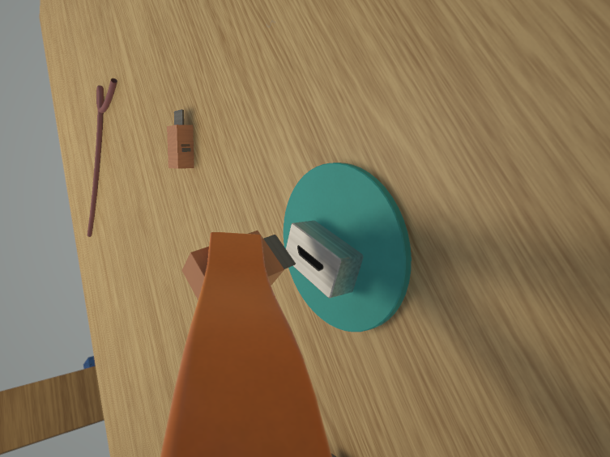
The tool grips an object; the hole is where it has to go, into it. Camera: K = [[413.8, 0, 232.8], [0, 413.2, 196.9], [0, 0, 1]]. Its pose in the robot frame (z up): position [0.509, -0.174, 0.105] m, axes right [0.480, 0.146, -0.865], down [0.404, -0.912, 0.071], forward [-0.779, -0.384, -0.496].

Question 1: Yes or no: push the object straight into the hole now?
No. Swing the object's tail end 9° up in the image and 4° away from the camera, pivoting on its leading end. Turn it 27° counterclockwise, as seen from its tail end. Move the object 4 mm down in the image and 2 mm toward the camera. Then guide it straight in.
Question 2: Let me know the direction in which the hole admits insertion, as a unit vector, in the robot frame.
[0.00, 0.00, -1.00]
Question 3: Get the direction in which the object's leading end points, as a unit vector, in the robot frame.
[-0.14, 0.09, -0.99]
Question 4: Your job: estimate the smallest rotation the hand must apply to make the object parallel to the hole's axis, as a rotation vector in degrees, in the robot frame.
[-5, -8, 0]
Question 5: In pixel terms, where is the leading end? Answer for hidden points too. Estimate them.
(284, 250)
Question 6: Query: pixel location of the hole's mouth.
(309, 258)
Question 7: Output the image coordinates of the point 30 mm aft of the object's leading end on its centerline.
(212, 278)
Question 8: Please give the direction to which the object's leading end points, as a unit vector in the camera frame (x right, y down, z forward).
[0.80, -0.21, 0.57]
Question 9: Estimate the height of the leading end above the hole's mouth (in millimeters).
8 mm
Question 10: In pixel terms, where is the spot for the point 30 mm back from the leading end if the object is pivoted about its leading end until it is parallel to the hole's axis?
(205, 263)
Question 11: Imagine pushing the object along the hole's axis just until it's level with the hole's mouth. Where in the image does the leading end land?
(302, 247)
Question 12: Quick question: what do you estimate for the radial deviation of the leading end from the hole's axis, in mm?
5 mm
